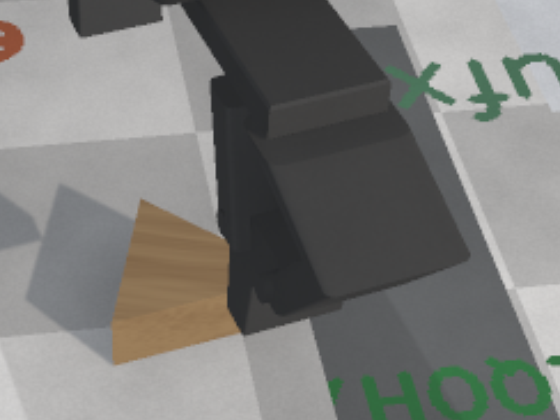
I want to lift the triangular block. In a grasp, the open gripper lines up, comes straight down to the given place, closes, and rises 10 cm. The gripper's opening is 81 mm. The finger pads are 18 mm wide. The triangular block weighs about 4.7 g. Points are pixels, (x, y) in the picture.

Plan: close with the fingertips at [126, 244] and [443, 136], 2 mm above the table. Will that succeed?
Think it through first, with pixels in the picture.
Way in: a finger hits the triangular block at [142, 239].
Answer: No
